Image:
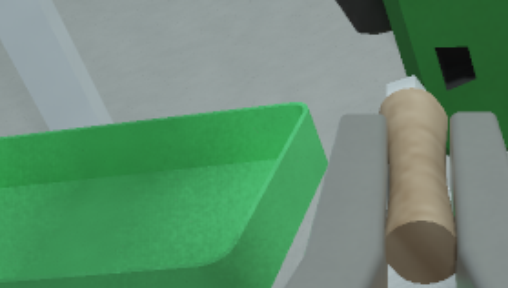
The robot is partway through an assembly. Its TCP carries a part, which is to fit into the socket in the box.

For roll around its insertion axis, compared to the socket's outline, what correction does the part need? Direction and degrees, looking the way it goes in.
Clockwise 17.8°
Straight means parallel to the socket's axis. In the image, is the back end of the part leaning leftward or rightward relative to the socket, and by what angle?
Rightward, 2.3°
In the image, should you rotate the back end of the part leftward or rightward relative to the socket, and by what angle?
Leftward, 2.3°
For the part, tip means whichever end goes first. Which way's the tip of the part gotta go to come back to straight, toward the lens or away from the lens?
Away
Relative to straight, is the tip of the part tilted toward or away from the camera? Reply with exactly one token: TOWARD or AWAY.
TOWARD
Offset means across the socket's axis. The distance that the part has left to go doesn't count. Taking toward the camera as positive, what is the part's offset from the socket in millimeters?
-0.9 mm
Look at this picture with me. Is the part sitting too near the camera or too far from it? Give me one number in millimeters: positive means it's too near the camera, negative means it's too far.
-0.9 mm
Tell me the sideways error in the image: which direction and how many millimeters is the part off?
Left, 5.2 mm
